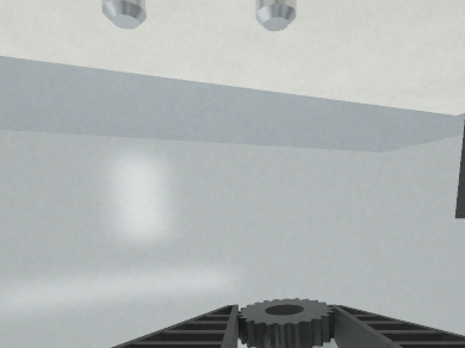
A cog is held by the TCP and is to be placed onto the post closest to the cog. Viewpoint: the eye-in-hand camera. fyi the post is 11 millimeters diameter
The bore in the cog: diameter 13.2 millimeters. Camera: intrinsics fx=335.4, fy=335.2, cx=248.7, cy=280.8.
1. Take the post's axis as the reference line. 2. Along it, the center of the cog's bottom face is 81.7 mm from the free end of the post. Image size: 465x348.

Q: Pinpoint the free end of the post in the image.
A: (276, 24)
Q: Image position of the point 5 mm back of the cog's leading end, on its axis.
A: (285, 323)
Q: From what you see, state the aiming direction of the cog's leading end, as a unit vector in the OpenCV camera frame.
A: [-0.08, -0.98, -0.18]
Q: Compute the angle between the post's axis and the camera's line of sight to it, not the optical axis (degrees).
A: 65
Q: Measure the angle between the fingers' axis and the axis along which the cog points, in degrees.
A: 89
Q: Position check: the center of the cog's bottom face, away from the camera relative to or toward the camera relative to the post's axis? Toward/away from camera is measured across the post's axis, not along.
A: Away
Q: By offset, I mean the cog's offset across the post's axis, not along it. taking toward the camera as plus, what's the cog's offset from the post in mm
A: -6 mm
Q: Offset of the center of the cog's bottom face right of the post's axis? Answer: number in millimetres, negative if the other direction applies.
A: 2
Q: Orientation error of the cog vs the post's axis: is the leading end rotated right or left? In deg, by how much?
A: 3° left
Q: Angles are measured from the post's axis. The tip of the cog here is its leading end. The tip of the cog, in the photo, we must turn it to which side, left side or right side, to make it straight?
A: right
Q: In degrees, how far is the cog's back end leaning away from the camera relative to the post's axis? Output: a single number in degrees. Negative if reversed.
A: -1
